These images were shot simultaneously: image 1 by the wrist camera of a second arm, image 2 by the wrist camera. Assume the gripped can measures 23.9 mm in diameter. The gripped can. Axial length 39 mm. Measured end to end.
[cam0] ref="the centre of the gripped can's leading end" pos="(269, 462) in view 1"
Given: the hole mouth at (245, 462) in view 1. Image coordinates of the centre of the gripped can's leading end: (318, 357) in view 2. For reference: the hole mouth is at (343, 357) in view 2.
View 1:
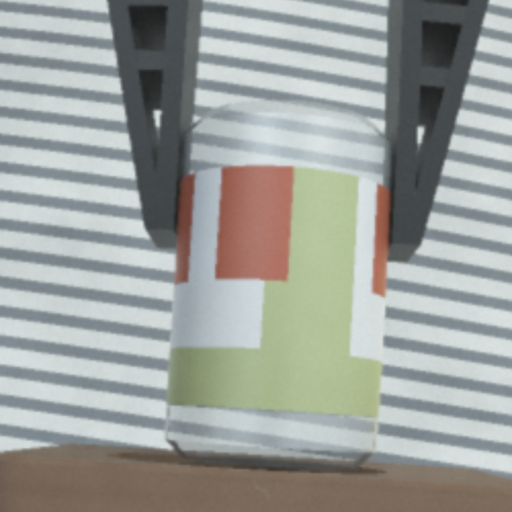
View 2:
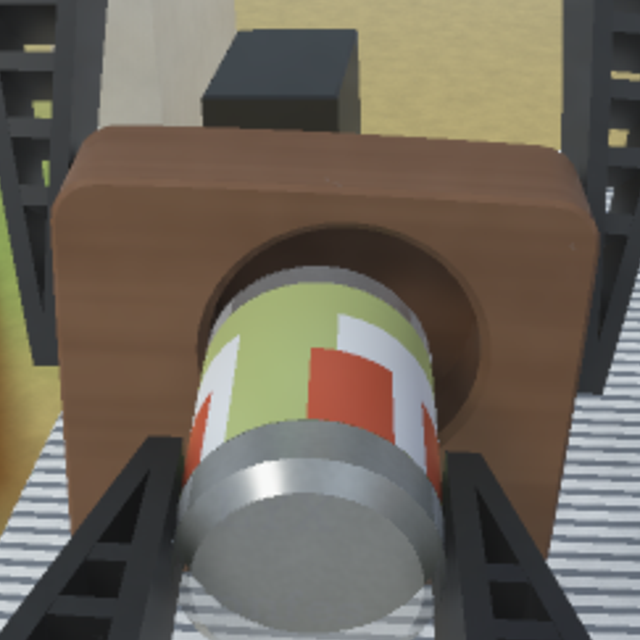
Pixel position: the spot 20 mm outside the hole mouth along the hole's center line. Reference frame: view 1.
(256, 285)
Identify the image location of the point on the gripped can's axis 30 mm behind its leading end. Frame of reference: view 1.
(284, 199)
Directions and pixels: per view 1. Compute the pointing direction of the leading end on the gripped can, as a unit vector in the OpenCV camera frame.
[-0.06, 1.00, 0.03]
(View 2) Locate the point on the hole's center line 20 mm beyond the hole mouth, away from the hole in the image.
(341, 461)
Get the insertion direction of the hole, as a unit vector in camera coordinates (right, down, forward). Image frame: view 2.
[0.07, -0.57, 0.82]
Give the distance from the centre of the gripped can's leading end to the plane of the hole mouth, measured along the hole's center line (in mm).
0 mm
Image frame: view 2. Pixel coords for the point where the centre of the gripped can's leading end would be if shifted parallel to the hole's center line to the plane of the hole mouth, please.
(318, 356)
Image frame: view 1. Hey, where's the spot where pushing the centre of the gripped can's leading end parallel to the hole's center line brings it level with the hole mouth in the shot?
(269, 464)
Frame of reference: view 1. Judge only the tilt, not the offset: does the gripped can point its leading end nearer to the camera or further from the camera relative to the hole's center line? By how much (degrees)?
0.0°
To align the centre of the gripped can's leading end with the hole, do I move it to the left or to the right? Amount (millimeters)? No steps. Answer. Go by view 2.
Right, 3 mm
